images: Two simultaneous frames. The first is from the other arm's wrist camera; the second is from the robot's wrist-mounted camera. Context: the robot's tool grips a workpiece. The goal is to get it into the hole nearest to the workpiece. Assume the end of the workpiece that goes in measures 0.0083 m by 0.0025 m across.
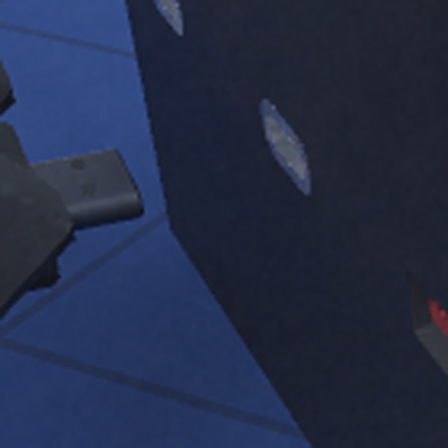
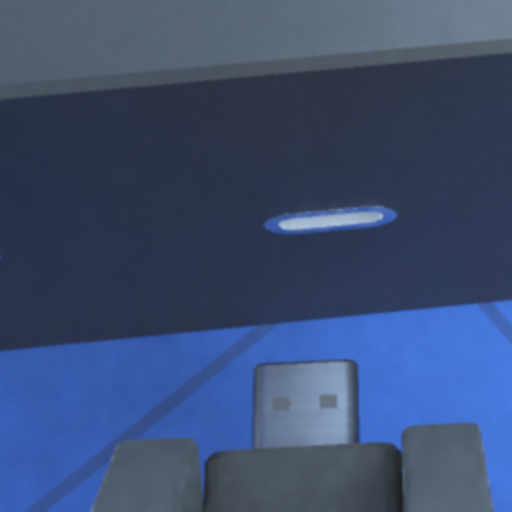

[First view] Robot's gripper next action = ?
Tilt the workpiece's back end 3° toward the bottom of the picture, pivoting on its leading end. Turn it 4° anticlockwise, as seen from its back end. Move the workpiece 3.0 mm toward the viewer. Then guide it straight in.
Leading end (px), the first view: x=130, y=182
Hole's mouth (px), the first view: x=285, y=145
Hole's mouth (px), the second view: x=330, y=220
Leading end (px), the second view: x=306, y=364
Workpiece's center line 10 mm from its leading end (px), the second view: x=306, y=493
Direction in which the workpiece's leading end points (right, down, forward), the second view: [-0.06, -0.91, 0.41]
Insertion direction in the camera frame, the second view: [-0.10, -0.92, 0.37]
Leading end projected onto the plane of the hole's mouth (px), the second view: x=300, y=228
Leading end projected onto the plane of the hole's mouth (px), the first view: x=276, y=145

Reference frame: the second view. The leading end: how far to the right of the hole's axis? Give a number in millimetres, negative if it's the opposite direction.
-2.6

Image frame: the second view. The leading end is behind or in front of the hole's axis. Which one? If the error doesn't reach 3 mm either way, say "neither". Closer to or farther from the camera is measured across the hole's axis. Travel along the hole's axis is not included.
neither

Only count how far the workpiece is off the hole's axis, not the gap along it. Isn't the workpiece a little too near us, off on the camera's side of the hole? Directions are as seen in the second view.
No
